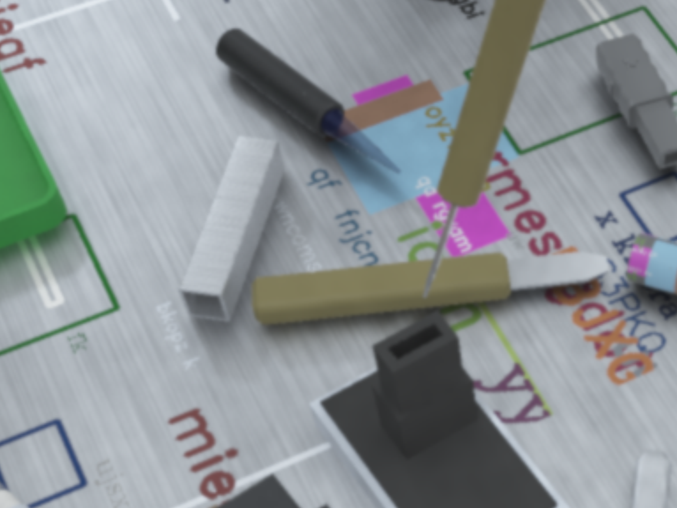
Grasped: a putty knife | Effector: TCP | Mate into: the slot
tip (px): [427, 291]
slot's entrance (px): [415, 341]
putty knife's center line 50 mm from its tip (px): [473, 145]
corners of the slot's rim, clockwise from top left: [387, 347], [433, 323], [442, 334], [396, 359]
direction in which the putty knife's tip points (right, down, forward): [-0.34, 0.67, 0.66]
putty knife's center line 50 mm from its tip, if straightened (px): [407, 168]
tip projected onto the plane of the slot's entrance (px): [434, 341]
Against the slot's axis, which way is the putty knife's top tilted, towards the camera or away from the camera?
away
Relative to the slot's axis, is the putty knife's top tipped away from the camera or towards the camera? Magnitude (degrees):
away, 10°
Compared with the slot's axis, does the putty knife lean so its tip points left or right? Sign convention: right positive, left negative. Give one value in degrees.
-21
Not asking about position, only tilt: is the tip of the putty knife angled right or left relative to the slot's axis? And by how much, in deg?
left, 21°
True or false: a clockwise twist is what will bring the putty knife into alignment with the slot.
True
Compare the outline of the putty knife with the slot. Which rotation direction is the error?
Counterclockwise
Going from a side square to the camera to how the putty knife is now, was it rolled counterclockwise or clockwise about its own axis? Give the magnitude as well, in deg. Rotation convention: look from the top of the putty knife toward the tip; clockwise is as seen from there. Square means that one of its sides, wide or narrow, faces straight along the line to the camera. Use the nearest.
clockwise, 3°
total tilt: 23°
